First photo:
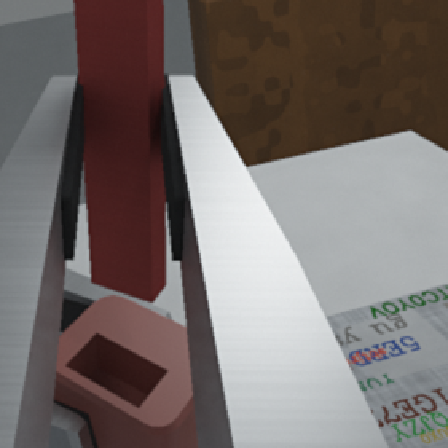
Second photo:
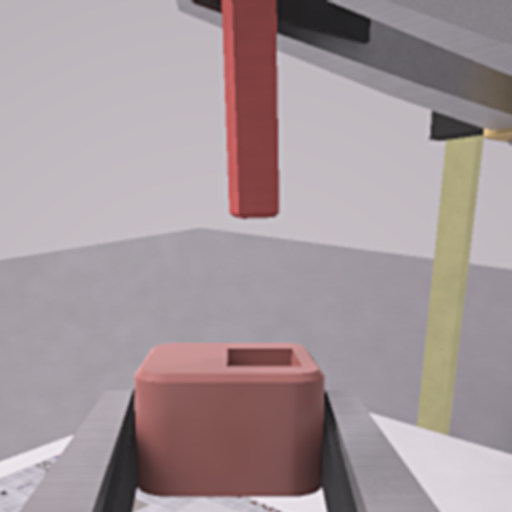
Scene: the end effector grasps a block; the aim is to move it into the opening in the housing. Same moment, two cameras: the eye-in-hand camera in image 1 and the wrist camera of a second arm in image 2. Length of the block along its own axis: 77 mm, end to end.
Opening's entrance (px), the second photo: (261, 356)
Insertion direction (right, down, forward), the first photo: [0.03, 0.90, 0.43]
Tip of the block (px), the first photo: (128, 286)
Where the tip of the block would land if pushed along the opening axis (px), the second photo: (252, 354)
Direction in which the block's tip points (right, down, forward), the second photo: [0.04, 0.96, 0.29]
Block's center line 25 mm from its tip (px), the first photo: (125, 185)
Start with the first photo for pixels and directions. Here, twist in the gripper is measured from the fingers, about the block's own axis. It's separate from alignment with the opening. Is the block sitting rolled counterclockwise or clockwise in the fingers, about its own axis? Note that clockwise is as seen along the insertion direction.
Clockwise
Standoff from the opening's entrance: 24.2 mm
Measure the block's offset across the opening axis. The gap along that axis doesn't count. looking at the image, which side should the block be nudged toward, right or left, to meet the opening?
left
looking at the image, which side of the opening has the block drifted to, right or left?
right
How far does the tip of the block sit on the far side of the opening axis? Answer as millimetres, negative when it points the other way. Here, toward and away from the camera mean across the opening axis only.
-0.1
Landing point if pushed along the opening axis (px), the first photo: (129, 368)
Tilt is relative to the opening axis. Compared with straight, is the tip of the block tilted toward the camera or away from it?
The tip is tilted 3° toward the camera.
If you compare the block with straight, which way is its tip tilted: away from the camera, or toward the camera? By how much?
Toward the camera, 3 degrees
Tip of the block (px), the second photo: (253, 217)
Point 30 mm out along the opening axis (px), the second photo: (263, 181)
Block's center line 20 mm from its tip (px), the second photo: (249, 93)
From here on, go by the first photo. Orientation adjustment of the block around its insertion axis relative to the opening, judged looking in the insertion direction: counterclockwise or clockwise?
clockwise
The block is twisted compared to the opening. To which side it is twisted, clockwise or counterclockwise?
Counterclockwise
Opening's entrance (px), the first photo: (116, 368)
